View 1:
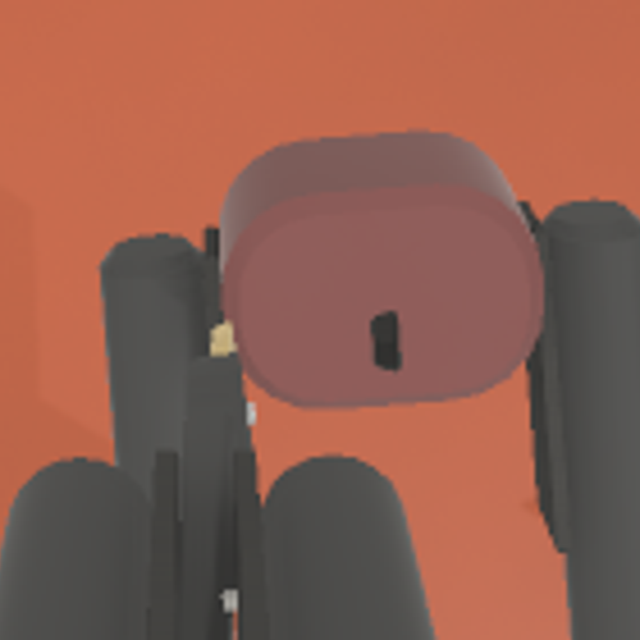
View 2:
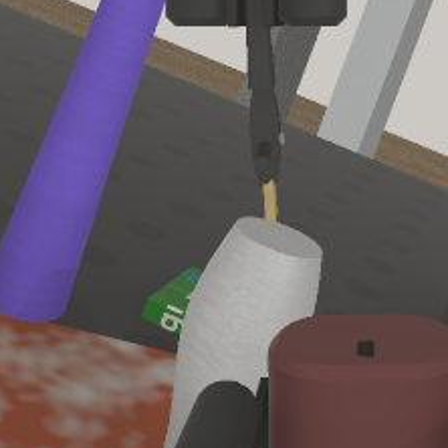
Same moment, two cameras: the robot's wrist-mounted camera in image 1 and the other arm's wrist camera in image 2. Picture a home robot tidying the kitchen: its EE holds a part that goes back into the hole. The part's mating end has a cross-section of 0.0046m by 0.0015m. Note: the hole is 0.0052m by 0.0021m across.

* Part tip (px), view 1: (225, 349)
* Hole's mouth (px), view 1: (386, 341)
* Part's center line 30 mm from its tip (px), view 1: (208, 548)
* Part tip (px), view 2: (271, 218)
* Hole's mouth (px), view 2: (365, 348)
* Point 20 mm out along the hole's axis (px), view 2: (365, 205)
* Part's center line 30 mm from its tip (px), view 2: (257, 11)
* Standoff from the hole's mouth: 16.1 mm
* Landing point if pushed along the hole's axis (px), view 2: (272, 326)
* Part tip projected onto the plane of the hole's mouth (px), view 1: (221, 270)
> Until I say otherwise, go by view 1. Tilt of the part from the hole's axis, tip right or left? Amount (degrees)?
Right, 3.4°
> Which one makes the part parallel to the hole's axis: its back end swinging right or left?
Right
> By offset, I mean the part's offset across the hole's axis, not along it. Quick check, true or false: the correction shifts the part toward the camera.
False
